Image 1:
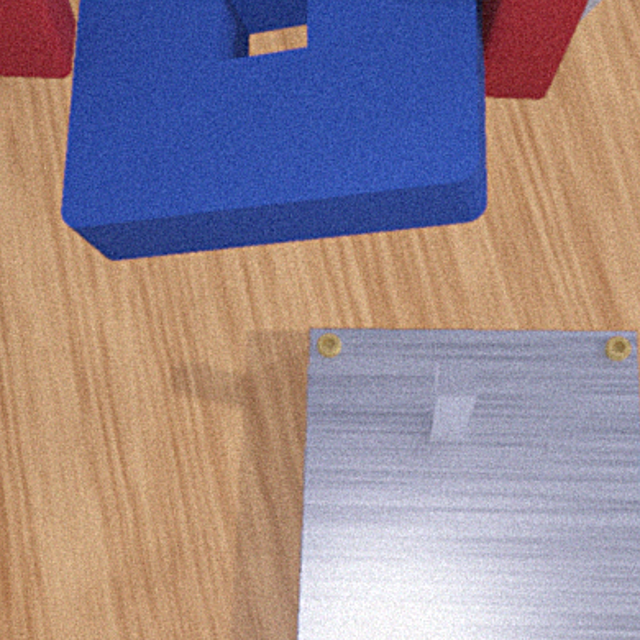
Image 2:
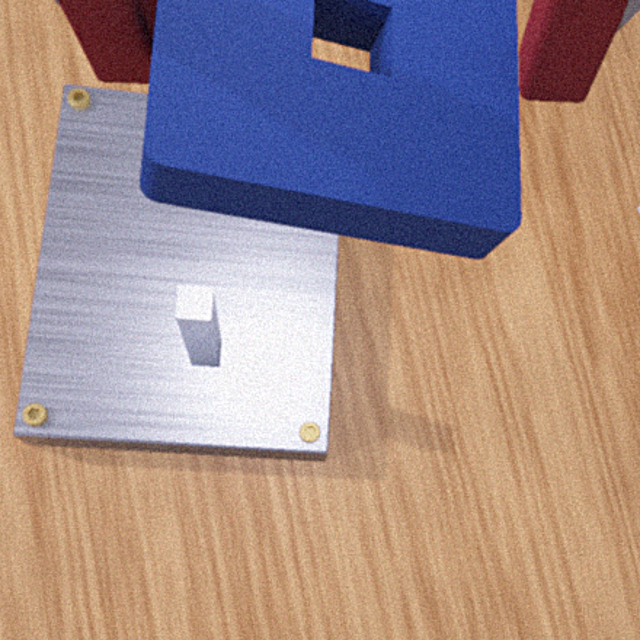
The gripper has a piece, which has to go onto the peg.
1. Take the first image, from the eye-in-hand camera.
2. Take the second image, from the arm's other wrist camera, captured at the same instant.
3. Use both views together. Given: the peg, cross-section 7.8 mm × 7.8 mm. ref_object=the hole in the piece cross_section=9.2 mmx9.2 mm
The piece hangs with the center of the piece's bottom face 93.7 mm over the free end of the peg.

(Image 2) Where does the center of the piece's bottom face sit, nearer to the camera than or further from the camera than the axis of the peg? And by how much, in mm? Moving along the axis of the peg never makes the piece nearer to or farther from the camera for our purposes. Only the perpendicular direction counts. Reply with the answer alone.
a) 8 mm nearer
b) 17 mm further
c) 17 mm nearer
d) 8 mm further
a
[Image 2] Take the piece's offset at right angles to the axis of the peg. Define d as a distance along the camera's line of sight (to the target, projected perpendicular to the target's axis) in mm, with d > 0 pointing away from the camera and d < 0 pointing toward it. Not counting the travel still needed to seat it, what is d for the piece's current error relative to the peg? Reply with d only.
-8
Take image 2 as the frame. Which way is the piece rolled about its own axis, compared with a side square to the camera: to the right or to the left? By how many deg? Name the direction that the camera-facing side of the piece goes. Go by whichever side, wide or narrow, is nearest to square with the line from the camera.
right, 19 degrees
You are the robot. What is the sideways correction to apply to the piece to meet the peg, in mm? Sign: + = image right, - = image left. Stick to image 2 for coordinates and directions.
-24 mm
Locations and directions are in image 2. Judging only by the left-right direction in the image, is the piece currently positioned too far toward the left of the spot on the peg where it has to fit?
No
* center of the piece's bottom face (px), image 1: [288, 65]
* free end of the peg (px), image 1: [457, 377]
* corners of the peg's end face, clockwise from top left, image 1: [438, 359], [476, 359], [476, 396], [437, 395]
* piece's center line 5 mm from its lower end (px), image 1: [273, 34]
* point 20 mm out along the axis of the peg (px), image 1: [465, 344]
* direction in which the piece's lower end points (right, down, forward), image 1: [0.26, 0.21, 0.94]
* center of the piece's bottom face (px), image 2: [332, 76]
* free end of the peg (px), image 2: [194, 302]
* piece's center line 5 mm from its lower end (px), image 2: [344, 50]
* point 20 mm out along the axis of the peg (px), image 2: [185, 267]
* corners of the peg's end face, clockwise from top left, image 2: [178, 285], [213, 288], [210, 320], [175, 317]
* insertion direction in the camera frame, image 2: [-0.15, 0.22, 0.96]
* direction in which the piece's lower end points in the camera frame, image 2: [-0.35, 0.21, 0.91]
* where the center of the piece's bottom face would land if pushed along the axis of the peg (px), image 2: [302, 330]
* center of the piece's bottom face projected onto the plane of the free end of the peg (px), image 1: [336, 354]
